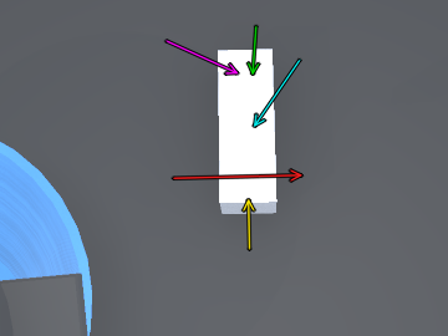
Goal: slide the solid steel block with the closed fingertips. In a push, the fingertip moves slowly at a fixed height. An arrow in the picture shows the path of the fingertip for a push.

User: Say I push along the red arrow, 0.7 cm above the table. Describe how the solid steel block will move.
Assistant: It slides, and turns counterclockwise by about 55° (seen from above).
